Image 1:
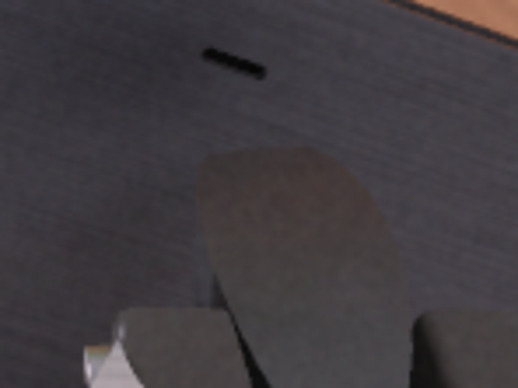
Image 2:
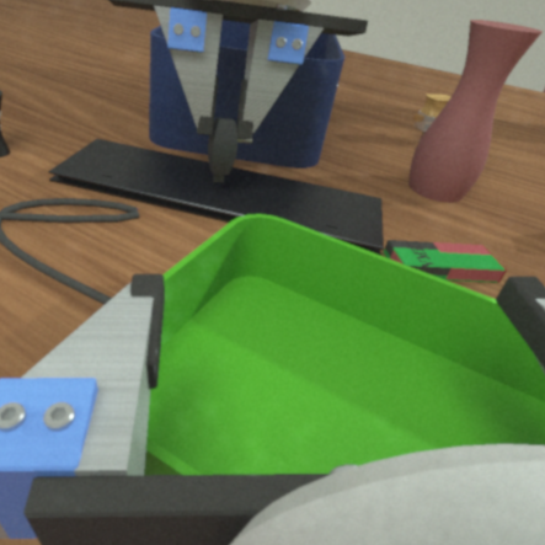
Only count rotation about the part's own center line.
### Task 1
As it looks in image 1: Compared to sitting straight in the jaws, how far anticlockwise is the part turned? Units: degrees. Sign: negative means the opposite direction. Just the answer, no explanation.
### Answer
+8
